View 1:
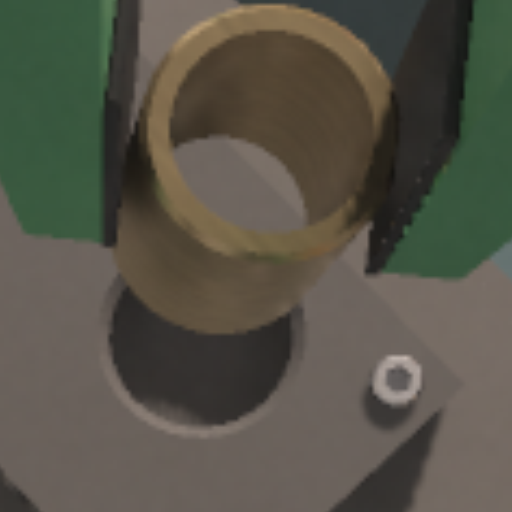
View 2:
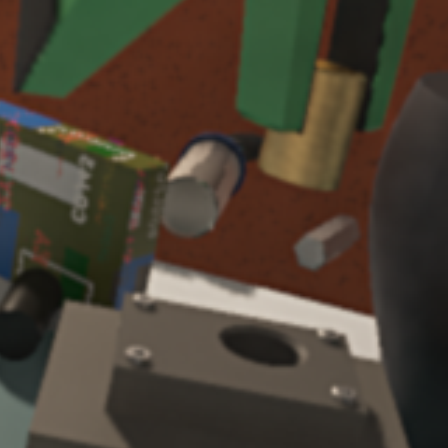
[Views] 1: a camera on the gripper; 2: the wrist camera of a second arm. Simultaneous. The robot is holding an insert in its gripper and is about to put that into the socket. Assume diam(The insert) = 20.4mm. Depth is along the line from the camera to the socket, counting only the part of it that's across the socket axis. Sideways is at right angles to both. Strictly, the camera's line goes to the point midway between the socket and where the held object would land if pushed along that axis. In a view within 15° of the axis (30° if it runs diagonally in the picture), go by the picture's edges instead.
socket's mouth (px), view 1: [201, 334]
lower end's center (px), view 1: [219, 222]
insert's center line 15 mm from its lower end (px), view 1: [246, 175]
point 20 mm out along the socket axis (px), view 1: [211, 292]
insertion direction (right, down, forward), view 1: [0.06, 0.08, 1.00]
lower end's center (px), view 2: [298, 175]
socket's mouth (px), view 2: [263, 345]
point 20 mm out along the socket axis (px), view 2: [280, 272]
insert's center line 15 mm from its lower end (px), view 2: [314, 115]
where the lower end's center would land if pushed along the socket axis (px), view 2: [260, 344]
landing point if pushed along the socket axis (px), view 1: [194, 330]
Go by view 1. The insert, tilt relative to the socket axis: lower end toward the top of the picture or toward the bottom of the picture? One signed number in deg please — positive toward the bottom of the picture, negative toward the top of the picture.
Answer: -1
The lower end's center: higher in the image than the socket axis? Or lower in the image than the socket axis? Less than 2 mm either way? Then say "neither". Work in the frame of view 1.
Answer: neither
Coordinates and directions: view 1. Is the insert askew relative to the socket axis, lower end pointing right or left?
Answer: left
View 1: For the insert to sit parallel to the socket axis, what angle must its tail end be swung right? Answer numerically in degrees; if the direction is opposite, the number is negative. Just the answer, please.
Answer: -5
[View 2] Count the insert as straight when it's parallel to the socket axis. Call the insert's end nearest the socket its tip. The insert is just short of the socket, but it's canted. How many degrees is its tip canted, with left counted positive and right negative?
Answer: +3°
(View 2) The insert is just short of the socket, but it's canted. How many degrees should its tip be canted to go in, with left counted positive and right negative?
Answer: -3°
